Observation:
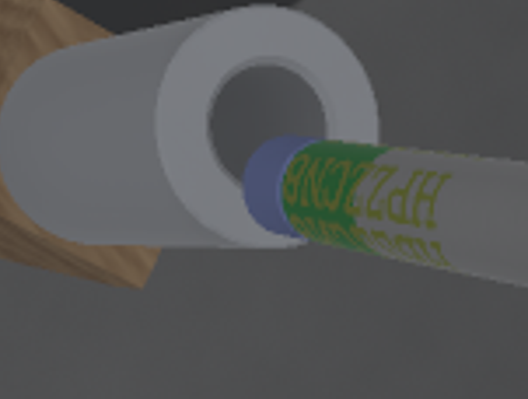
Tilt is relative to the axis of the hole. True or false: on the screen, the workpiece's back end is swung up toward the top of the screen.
False
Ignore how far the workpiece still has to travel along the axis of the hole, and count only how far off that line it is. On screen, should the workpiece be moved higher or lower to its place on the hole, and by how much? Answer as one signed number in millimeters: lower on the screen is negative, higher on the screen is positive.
+6 mm
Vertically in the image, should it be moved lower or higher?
Higher
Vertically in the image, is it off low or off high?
Low
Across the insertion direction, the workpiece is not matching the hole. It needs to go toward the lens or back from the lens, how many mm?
Back from the lens, 6 mm.
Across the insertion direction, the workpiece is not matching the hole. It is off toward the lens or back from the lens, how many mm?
Toward the lens, 6 mm.
